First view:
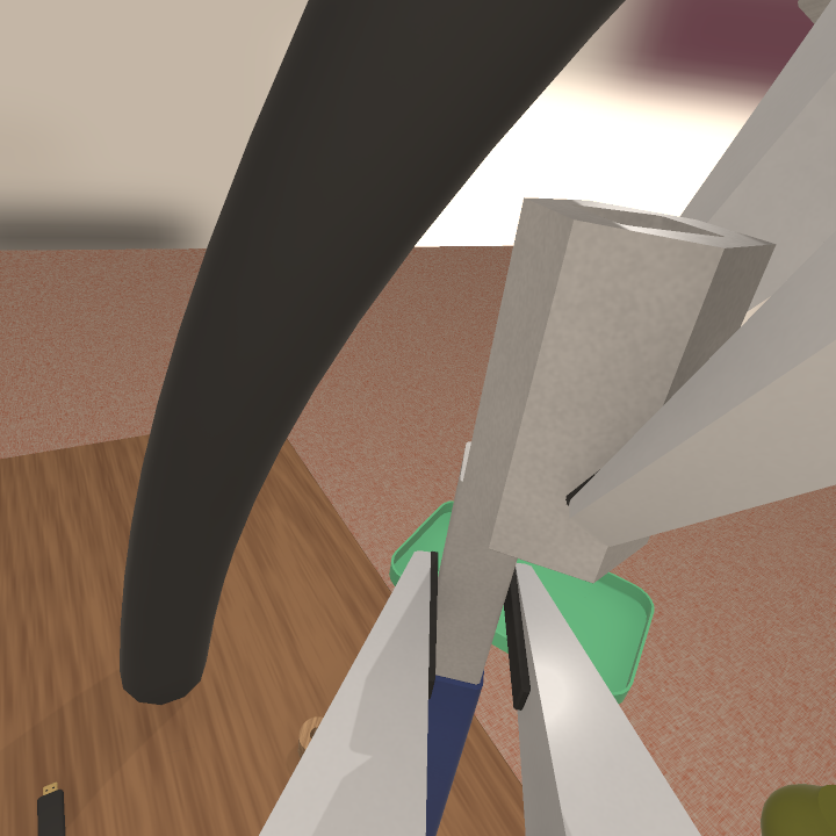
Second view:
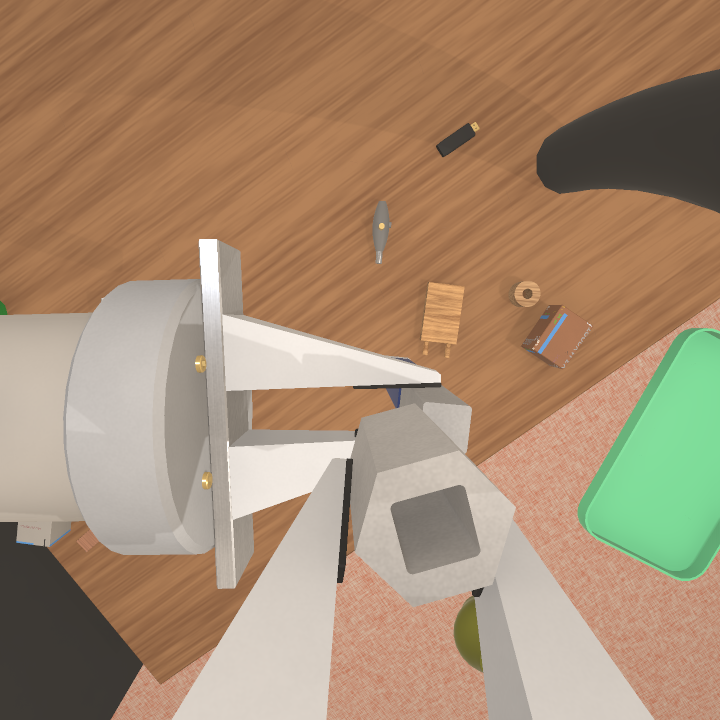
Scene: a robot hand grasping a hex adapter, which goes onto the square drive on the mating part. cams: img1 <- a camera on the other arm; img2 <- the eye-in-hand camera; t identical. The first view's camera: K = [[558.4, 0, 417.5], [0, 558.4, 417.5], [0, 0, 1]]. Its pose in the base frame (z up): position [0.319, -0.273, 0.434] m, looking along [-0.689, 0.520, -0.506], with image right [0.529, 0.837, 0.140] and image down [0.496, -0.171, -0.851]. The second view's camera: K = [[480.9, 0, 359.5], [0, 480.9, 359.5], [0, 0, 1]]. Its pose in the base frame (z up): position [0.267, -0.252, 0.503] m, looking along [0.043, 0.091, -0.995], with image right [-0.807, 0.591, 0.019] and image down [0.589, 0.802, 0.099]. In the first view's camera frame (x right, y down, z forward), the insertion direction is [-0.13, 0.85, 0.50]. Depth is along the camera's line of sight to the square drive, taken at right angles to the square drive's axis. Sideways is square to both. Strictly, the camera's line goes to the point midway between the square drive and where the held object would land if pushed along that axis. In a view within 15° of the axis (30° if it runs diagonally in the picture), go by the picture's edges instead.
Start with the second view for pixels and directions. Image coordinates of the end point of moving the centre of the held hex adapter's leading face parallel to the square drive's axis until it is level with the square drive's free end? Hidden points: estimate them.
(399, 454)
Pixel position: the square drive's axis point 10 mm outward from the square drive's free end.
(453, 437)
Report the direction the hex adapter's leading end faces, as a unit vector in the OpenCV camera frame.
[-0.06, -0.09, 0.99]
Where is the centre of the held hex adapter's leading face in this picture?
(399, 455)
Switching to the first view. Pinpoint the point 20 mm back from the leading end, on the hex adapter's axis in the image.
(587, 399)
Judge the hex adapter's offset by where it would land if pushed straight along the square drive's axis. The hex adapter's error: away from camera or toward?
Toward the camera.
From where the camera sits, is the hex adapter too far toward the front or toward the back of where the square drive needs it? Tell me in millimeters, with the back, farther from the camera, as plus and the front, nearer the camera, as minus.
-9.6 mm
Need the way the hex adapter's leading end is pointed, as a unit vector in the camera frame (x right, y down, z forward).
[-0.14, 0.87, 0.47]
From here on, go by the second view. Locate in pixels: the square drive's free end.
(445, 428)
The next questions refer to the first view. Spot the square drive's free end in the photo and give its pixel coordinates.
(499, 467)
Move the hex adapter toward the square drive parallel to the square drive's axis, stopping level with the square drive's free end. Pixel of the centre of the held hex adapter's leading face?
(549, 518)
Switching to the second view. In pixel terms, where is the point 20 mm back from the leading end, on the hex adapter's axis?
(412, 482)
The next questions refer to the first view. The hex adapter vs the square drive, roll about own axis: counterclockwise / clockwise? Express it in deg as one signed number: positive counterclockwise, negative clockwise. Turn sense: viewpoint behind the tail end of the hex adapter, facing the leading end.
20
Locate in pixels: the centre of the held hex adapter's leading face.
(550, 515)
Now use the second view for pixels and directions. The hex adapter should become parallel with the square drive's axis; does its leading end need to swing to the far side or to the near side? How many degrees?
1° to the far side
